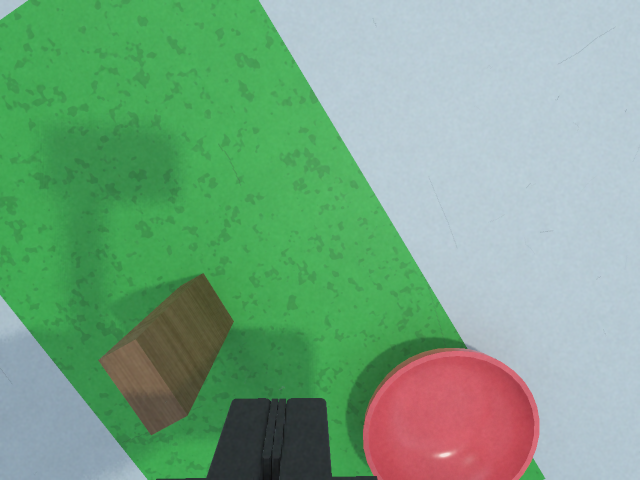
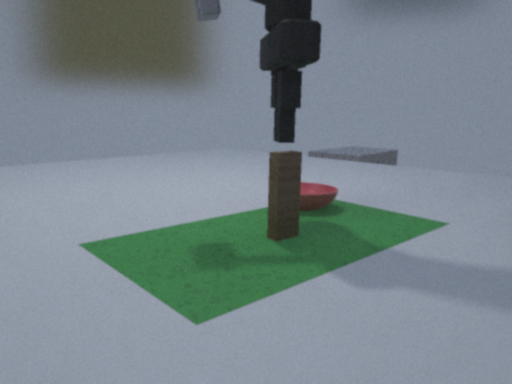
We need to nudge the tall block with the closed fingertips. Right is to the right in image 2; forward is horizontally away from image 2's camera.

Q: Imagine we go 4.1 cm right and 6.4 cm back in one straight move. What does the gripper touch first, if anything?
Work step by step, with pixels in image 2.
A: Path of the gripper's tip: (283, 141) to (327, 147)
Height above the table: 10.3 cm to 10.3 cm
Nothing is in the way.
Answer: Nothing
